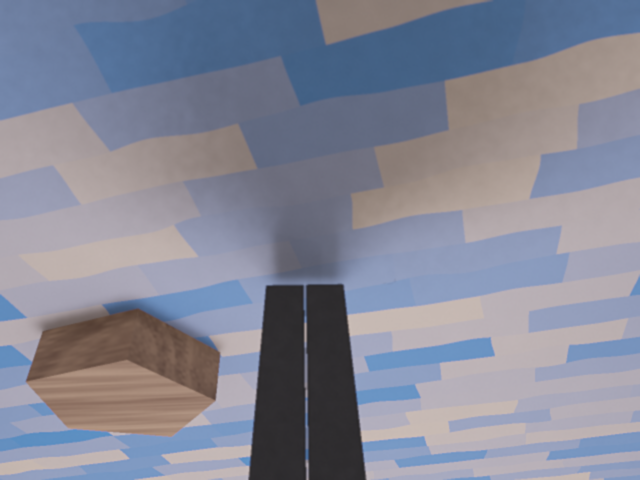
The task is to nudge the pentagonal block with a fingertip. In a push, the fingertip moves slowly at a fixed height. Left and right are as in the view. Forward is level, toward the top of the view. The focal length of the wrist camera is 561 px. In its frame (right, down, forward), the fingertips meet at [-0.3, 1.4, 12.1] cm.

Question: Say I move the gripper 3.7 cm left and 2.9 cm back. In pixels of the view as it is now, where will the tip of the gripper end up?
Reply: [161, 374]

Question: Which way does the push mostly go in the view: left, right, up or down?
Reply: left

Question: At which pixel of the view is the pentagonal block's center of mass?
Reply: [128, 379]

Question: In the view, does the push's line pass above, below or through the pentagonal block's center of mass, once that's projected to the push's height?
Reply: Through it

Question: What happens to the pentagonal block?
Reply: It slides along with almost no turn.
